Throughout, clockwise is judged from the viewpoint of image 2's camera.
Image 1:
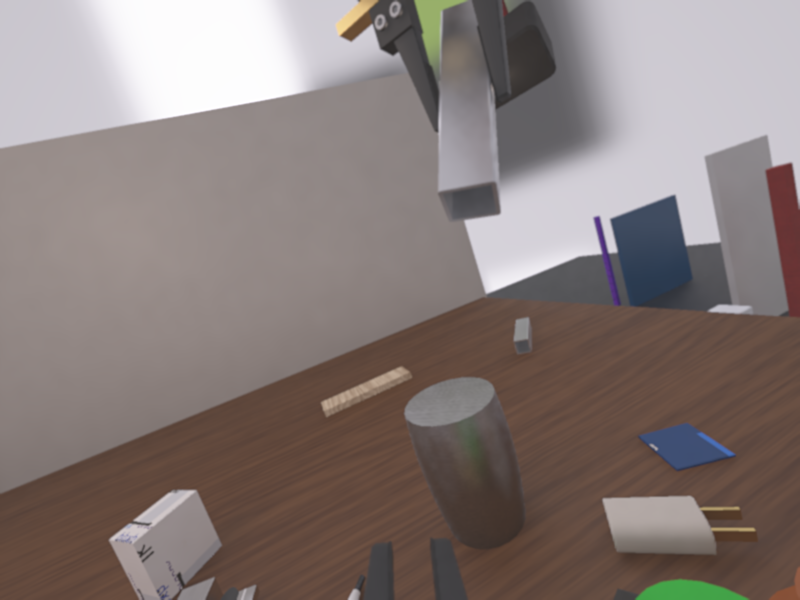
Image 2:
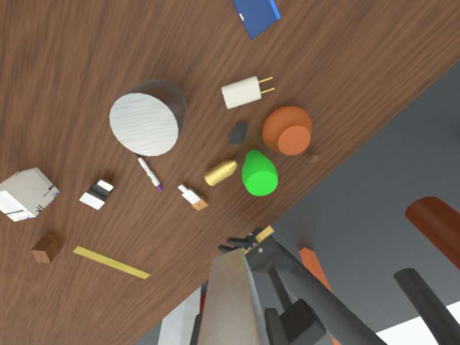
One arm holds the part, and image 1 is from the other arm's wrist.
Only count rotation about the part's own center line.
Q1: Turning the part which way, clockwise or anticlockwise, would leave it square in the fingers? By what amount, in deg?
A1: 18° clockwise

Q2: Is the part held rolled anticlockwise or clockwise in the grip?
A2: anticlockwise

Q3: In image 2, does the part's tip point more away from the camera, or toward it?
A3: away
